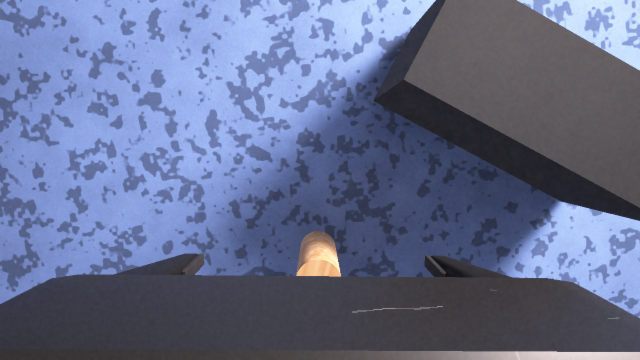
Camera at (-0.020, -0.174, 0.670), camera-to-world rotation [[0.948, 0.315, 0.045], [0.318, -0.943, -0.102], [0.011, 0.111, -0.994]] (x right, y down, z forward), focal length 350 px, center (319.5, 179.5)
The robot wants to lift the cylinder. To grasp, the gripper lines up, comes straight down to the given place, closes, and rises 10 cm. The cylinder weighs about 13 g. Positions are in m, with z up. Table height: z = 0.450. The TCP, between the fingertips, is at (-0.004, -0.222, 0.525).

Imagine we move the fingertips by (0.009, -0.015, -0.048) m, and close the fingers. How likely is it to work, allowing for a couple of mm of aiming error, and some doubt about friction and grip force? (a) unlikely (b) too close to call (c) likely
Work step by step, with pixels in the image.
Open fingertips: (238, 259) and (403, 261)
Their height above the table: 0.027 m
Way in: clear.
The fingers overlap it by 0.027 m from their tips.
Width at the pads: 0.022 m
Once gripped, the pads press on it head-on.
Weight: about 13 g
Center of mass: (318, 262), 0.001 m horizontally from the middle of where it's gripped
The pads can hold that.
Answer: c

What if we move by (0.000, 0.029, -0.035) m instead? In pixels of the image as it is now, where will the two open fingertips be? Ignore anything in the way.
(241, 183) and (423, 185)

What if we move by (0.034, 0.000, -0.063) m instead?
(290, 240) and (444, 242)

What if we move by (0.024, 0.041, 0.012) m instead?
(285, 190) and (528, 193)

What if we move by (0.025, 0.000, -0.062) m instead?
(276, 236) and (430, 238)
